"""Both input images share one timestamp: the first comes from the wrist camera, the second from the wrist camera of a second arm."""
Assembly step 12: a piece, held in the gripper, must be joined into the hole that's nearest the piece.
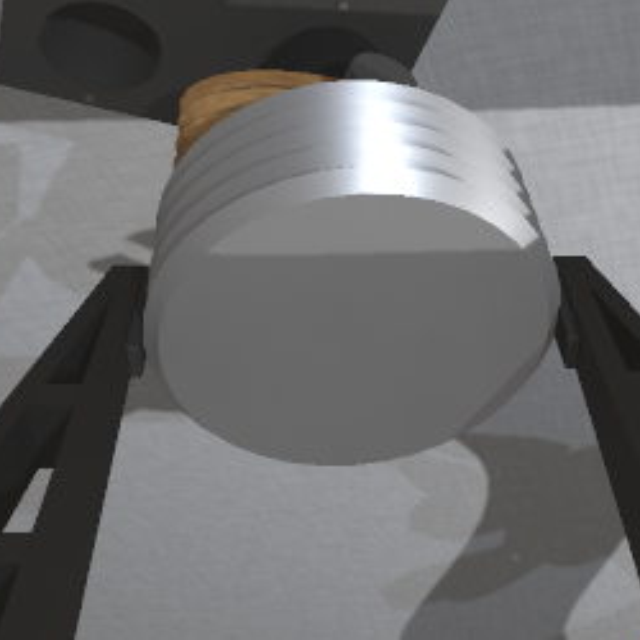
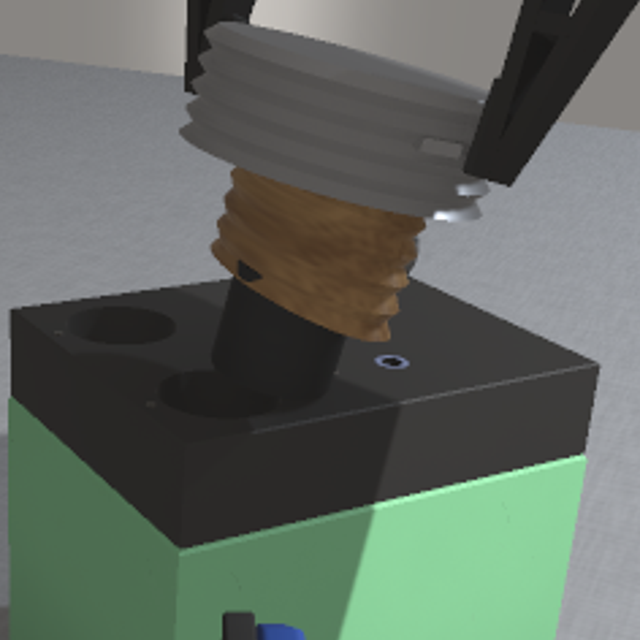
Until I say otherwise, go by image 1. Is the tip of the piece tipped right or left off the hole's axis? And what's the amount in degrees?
6 degrees left
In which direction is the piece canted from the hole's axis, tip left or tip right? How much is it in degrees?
6 degrees left
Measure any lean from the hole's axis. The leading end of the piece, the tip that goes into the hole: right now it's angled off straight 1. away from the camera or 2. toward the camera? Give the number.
1
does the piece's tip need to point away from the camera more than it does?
no
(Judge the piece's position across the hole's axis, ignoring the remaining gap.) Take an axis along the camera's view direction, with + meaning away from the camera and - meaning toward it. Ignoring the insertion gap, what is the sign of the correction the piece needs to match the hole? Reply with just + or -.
+
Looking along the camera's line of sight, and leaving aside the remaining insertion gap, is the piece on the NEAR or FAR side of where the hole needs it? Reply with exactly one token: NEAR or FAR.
NEAR
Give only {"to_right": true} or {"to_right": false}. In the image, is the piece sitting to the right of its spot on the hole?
{"to_right": true}
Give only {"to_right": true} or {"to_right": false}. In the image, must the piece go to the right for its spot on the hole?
{"to_right": false}
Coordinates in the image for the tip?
(325, 75)
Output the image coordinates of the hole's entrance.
(303, 97)
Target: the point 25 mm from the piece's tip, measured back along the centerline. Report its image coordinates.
(335, 161)
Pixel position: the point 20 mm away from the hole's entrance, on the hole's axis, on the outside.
(296, 177)
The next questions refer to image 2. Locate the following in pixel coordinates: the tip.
(268, 376)
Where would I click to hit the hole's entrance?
(219, 393)
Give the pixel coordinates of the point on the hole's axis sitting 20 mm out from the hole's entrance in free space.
(225, 295)
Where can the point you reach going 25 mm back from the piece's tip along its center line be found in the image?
(304, 255)
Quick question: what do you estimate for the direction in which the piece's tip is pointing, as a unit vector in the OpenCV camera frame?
[-0.24, 0.91, 0.34]
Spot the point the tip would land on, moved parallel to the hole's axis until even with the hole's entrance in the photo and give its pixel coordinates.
(268, 388)
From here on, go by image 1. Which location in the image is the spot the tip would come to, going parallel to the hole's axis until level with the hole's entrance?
(326, 66)
